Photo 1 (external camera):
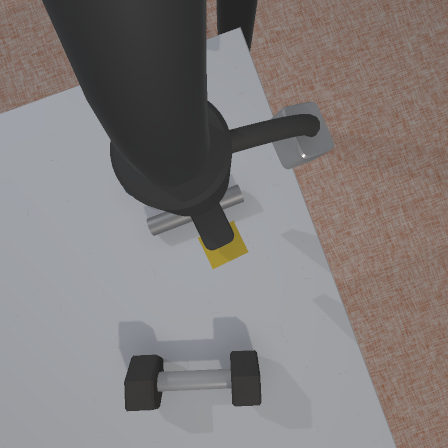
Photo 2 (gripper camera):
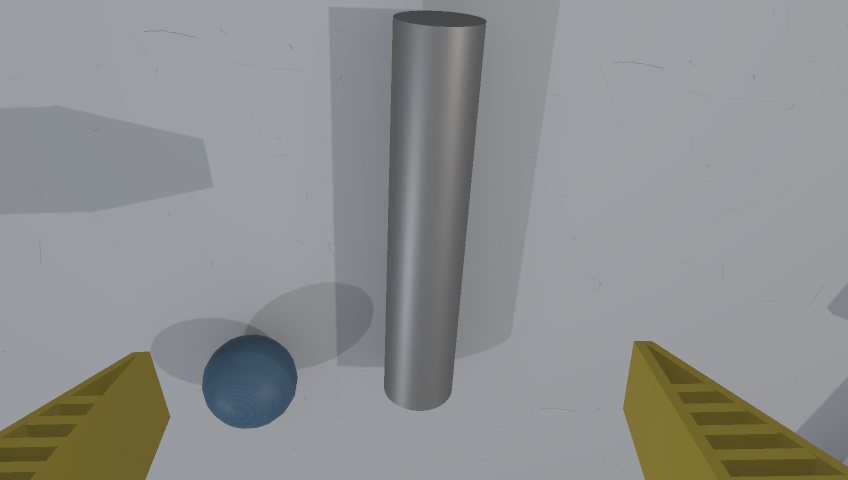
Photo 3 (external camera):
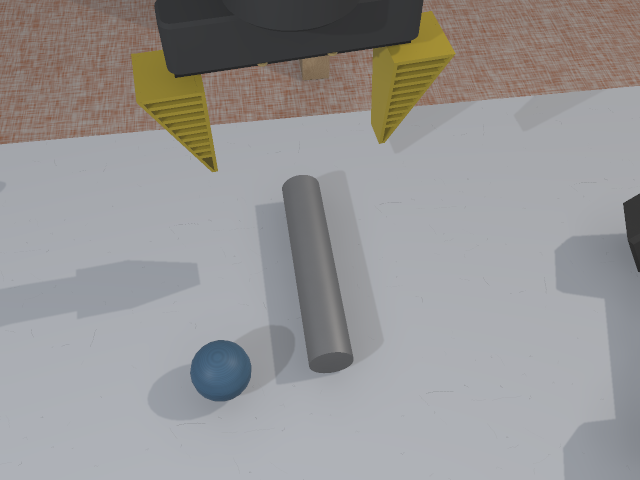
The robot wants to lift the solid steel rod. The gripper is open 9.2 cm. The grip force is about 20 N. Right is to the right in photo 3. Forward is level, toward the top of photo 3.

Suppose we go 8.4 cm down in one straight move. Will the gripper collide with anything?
No
